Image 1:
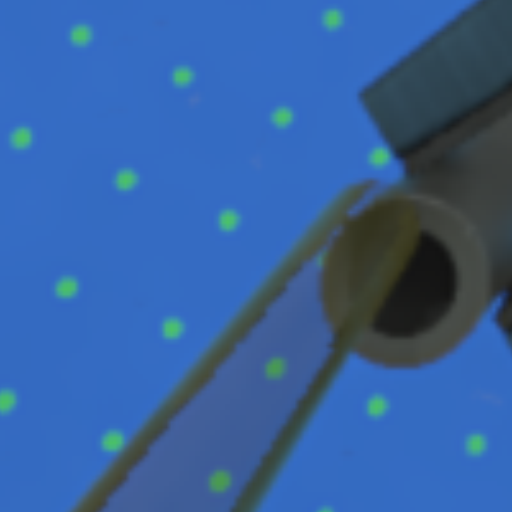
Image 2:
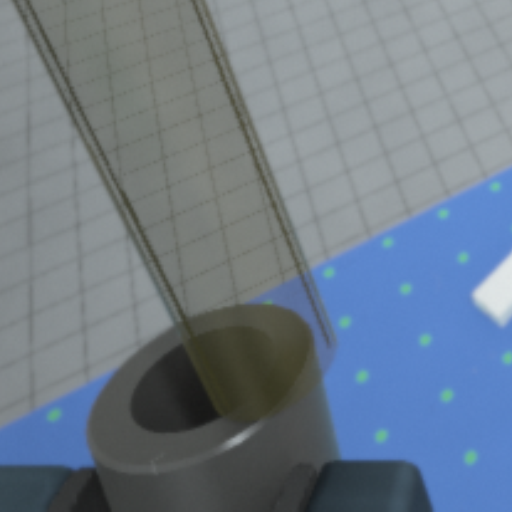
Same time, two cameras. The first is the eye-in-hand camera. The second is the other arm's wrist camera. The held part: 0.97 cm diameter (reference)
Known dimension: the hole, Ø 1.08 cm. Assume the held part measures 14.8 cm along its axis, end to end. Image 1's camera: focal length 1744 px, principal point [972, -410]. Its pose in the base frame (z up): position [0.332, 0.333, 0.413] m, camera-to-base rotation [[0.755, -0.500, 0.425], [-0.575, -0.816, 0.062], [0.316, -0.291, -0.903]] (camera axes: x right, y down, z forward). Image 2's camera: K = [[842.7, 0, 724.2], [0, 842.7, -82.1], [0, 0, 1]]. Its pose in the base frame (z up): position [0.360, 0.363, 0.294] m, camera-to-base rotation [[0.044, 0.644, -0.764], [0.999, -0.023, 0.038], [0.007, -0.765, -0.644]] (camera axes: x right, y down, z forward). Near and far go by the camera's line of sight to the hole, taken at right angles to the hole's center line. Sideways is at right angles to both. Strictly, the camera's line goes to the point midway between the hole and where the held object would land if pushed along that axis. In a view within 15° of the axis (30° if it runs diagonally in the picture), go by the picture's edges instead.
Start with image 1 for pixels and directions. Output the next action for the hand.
Tilt the held part's back end 6.1 deg to the left, pivoting on its leading end. Shift the held part 3 mm to the right and 5 mm toward the bottom of the picture. Then guide it straight in.
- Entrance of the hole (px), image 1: [403, 282]
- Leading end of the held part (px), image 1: [368, 230]
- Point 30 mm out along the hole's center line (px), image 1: [299, 388]
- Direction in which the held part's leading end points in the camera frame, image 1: [-0.14, 0.08, 0.99]
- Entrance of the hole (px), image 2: [205, 375]
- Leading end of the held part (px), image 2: [276, 366]
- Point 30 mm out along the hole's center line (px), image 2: [115, 67]
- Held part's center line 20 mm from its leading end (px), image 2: [195, 184]
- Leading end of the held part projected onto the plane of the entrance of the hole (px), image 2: [278, 376]
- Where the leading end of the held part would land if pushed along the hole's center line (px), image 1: [372, 227]
